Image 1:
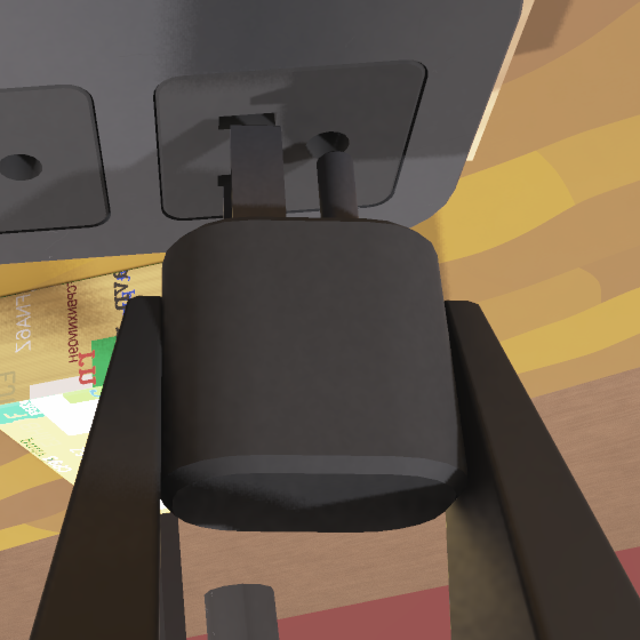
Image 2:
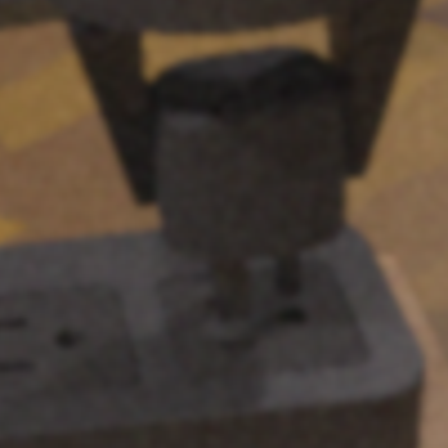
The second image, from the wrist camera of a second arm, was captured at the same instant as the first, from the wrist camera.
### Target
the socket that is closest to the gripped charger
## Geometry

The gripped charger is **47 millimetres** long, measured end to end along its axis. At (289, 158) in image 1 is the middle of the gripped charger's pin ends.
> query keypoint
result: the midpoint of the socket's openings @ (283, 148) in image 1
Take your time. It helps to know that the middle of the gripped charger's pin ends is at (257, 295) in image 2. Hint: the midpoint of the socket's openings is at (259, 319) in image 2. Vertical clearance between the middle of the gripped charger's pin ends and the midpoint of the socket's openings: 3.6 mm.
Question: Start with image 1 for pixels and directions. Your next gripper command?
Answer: Swing the gripped charger's back end 3.9° to the right, pivoting on its tip. Roll it 3.2° anticlockwise, as seen from its back end. Shift the gripped charger 0.6 mm to the left and 2.5 mm further from the camera. Then slide it straight in.

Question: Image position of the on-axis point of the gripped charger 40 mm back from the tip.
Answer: (307, 447)

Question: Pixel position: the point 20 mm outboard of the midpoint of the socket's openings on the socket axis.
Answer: (302, 276)

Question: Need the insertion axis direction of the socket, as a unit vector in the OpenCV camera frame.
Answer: [-0.07, -0.88, 0.46]

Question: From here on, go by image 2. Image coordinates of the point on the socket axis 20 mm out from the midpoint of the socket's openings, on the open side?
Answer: (261, 230)

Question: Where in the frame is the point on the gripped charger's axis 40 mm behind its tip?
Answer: (243, 112)

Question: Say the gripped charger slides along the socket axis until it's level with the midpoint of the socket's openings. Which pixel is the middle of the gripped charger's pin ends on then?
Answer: (257, 310)

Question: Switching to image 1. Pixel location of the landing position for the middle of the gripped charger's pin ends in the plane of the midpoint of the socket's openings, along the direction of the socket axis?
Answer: (286, 136)
